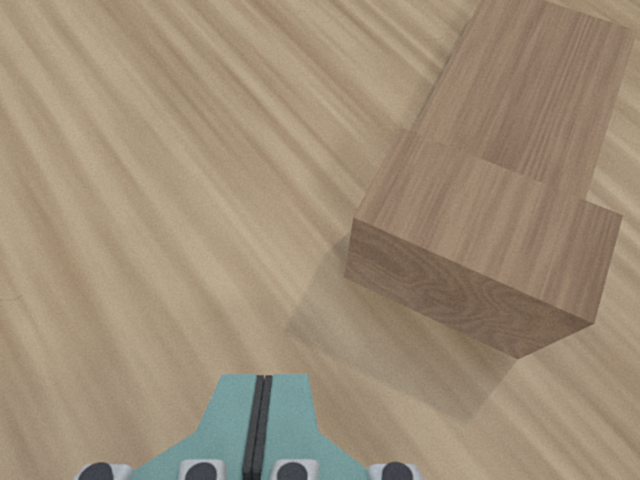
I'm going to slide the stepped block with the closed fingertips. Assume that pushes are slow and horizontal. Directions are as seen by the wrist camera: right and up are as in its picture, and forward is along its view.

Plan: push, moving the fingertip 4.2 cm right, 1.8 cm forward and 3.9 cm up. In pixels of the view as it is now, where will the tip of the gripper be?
(451, 221)

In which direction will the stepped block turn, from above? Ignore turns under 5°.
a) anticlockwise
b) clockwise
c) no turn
c

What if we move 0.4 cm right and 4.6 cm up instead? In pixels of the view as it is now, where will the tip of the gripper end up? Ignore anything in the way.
(288, 183)
